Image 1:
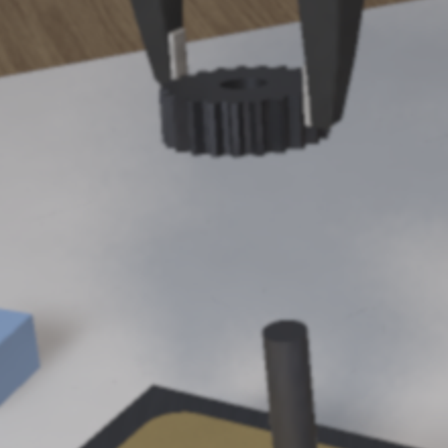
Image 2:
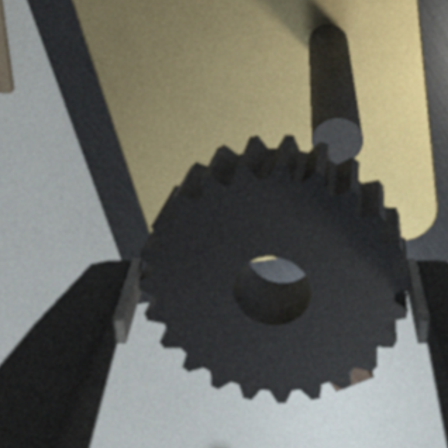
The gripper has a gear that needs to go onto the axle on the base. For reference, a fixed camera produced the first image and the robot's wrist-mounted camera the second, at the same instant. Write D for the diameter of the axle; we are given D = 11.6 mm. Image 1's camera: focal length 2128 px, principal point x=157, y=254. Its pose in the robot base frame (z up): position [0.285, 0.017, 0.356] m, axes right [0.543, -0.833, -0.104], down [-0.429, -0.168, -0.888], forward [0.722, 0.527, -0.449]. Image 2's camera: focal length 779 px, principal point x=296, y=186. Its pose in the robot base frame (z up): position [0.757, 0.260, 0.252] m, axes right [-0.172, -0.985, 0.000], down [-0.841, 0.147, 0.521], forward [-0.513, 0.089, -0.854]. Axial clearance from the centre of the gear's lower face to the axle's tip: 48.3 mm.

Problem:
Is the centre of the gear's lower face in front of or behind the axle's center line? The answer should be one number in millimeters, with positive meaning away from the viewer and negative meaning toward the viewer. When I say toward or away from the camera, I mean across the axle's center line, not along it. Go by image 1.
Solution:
12
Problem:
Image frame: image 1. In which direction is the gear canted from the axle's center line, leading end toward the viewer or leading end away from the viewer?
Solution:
toward
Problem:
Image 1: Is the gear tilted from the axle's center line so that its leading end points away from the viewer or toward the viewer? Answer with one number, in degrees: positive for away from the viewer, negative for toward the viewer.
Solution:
-10
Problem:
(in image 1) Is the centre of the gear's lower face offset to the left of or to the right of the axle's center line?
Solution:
left
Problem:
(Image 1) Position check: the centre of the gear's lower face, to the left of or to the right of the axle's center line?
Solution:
left
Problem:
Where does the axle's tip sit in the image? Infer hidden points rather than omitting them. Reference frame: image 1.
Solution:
x=284, y=330
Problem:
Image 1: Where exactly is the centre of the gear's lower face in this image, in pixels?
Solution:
x=246, y=136
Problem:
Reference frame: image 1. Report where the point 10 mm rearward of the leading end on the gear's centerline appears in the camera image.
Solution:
x=244, y=96
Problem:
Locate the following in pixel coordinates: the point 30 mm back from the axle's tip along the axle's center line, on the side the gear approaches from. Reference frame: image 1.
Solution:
x=275, y=222
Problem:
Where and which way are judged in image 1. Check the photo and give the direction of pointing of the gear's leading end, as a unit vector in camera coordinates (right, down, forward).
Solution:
[0.06, 0.95, 0.30]
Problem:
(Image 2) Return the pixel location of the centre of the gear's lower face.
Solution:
x=280, y=251
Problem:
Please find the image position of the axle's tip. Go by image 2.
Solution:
x=337, y=141
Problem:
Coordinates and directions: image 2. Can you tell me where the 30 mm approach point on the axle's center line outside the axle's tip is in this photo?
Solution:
x=344, y=216
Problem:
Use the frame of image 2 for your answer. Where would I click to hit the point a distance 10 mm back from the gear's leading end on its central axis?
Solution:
x=274, y=281
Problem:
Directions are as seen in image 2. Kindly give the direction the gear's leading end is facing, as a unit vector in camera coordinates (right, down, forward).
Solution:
[0.08, -0.39, 0.92]
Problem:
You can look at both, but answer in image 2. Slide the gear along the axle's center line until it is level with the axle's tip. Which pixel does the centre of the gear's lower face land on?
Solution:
x=284, y=120
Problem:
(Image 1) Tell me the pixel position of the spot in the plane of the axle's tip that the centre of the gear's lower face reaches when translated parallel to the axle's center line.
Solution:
x=262, y=310
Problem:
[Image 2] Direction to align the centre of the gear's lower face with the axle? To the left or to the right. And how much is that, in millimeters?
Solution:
11 mm right
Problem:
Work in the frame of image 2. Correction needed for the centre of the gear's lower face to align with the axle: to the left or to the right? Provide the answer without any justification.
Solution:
right
